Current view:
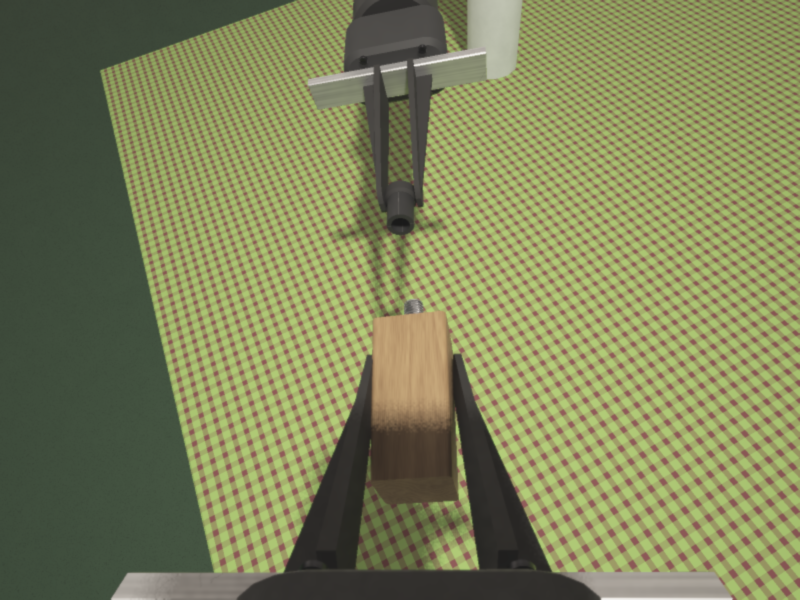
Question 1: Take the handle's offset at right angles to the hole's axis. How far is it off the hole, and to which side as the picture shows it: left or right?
5.6 mm to the right
